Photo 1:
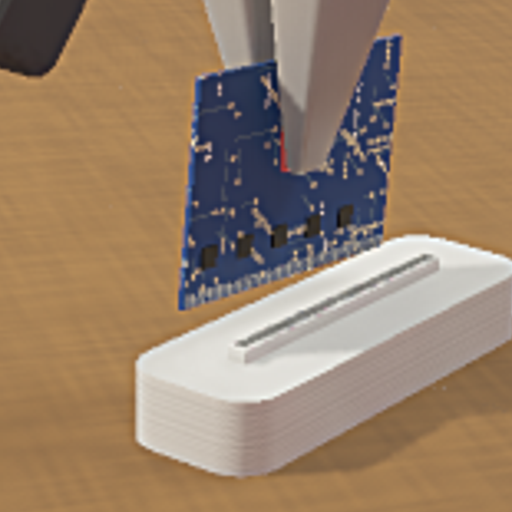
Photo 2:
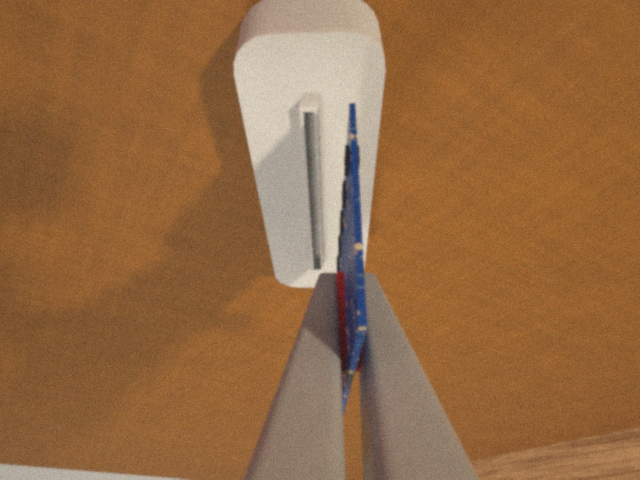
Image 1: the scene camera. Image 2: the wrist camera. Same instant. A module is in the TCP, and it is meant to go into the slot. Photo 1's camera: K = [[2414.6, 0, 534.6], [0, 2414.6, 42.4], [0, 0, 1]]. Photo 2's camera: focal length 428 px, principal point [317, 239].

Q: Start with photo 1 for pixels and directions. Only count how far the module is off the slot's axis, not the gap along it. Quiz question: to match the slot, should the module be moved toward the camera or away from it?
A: Away from it

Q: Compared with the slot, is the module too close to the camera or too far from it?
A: Too close

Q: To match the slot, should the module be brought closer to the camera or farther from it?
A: Farther

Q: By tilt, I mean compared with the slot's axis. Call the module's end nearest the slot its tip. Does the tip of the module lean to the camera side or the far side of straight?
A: It leans to the camera side, by 3°.

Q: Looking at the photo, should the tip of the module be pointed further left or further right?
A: It should be pointed further right.

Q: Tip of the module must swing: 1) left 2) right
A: 2

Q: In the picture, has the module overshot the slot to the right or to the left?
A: It has overshot to the left.

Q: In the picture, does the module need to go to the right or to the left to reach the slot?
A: It needs to go to the right.

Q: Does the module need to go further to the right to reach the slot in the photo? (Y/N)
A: Y

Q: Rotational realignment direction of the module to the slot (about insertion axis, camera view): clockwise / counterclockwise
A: counterclockwise

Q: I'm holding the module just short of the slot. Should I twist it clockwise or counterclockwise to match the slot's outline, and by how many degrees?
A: Counterclockwise, 2 degrees.

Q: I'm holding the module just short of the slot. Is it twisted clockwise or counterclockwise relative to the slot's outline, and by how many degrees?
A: Clockwise, 2 degrees.
